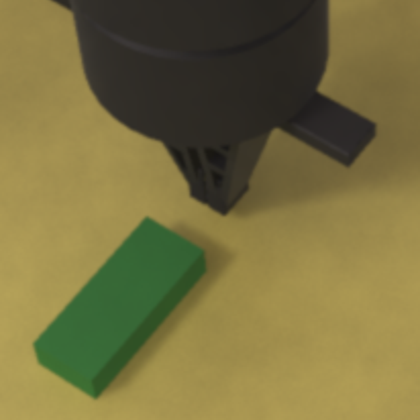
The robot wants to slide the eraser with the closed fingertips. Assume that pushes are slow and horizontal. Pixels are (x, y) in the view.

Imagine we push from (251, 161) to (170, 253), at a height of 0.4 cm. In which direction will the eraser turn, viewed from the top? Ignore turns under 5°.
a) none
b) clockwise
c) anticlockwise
a
